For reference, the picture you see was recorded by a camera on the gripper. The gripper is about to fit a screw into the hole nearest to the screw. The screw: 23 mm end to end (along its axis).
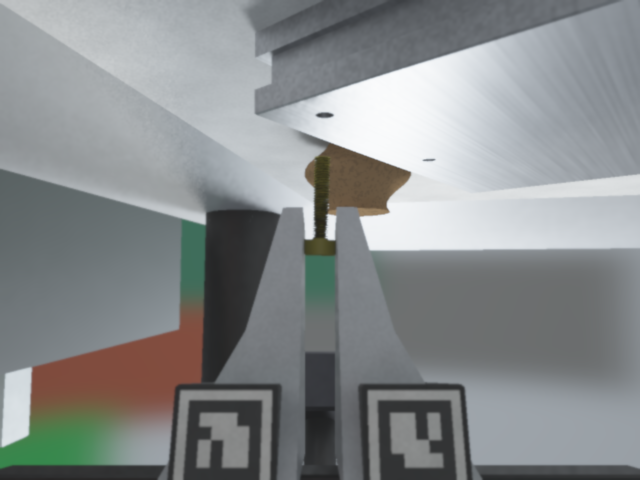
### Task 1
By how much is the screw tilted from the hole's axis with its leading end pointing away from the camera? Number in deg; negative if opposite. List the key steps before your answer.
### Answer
If it were straight, the screw would be seen about 76° from end-on
It's seen about 78° from end-on
Its back end leans 78 - 76 = 2° away from the camera, so its leading end points towards the camera
Answer: -2

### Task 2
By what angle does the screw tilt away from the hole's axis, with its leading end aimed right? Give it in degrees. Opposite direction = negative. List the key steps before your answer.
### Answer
Leading end at (322, 157)
20 mm back along its center line: (320, 241)
If it were straight, that would be at (322, 241)
The difference has a component of 2.4 px left
At about 4.23 px/mm, that's 2.4 / 4.23 = 0.6 mm
Its back end leans asin(0.6 / 20) = 2° that way, so its leading end points right
Answer: 2

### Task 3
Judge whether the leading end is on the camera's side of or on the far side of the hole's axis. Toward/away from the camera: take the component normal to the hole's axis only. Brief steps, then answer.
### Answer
Leading end at (322, 157), hole at (324, 115)
Gap along the axis ≈ 9.0 mm
Pushed straight in, it lands at (322, 120)
Its miss has a component of 5.0 px away from the camera
Scale that way ≈ 1.43 px/mm
Offset = 5.0 / 1.43 = 3.5 mm
Answer: far side
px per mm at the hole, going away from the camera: 1.5
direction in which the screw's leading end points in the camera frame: [0.03, -1.00, 0.03]
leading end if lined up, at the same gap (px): (324, 153)
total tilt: 3°
